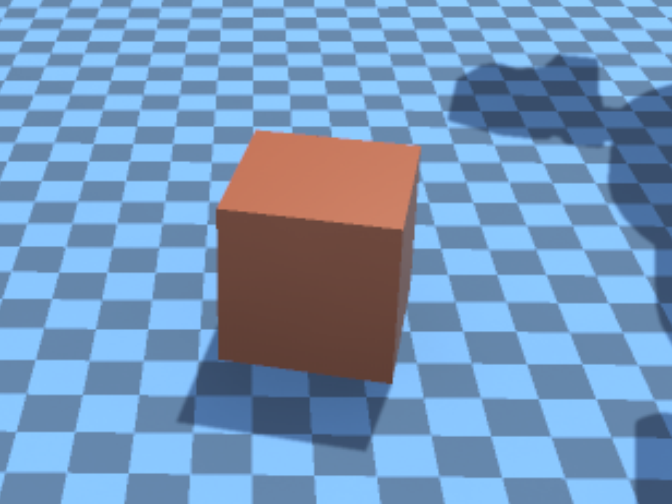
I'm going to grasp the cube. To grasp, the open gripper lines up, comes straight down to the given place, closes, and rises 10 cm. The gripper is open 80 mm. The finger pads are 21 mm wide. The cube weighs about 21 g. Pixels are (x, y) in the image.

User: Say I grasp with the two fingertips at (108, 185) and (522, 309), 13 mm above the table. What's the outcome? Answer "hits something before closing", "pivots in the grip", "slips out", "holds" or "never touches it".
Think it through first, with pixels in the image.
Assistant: Way in: clear.
The fingers overlap it by 15 mm from their tips.
Width at the pads: 32 mm
Once gripped, the pads press on it head-on.
Weight: about 21 g
Center of mass: (320, 251), 3 mm horizontally from the middle of where it's gripped
The pads can hold that.
Answer: holds
